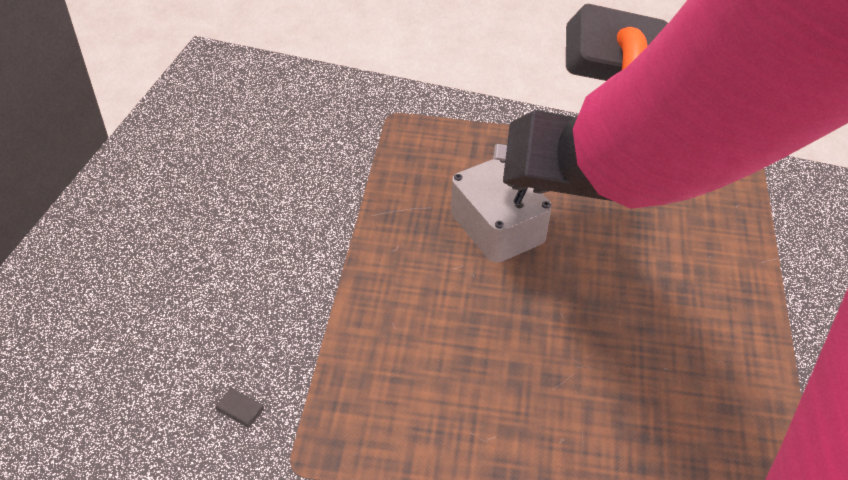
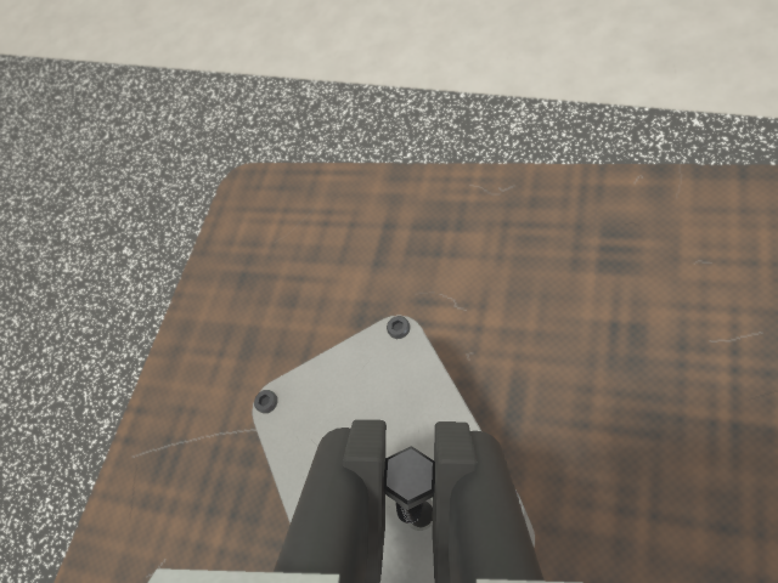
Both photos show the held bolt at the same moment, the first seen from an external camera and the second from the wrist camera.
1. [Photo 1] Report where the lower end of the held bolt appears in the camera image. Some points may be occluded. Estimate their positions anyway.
[516, 202]
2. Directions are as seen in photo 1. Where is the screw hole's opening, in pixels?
[519, 204]
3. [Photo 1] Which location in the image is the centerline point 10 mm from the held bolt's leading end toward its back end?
[521, 192]
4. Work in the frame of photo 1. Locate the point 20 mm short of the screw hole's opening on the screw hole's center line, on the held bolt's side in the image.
[521, 185]
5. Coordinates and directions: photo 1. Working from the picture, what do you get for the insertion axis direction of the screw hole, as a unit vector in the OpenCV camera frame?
[-0.02, 0.68, 0.73]
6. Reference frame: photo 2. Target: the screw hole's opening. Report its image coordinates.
[420, 513]
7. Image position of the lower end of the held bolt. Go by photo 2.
[408, 510]
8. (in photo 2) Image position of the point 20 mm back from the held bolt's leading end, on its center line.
[409, 493]
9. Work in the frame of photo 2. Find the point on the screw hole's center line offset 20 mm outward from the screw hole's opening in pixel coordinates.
[399, 495]
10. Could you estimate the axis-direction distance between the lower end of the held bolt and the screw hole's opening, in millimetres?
2.8
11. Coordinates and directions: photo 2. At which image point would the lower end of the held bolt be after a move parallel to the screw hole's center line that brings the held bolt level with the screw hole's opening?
[411, 513]
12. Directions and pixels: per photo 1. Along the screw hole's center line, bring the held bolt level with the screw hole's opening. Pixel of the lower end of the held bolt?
[516, 204]
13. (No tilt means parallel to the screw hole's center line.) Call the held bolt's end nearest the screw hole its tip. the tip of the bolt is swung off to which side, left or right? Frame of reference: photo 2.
left
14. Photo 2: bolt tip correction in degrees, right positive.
14
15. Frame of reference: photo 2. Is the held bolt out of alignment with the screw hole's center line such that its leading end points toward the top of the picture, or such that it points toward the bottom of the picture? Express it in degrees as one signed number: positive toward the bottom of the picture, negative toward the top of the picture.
-1
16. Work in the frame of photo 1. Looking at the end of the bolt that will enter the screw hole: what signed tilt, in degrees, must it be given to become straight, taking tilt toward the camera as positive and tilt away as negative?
-2°
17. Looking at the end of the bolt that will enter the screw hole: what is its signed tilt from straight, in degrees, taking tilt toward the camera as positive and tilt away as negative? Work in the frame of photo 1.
2°
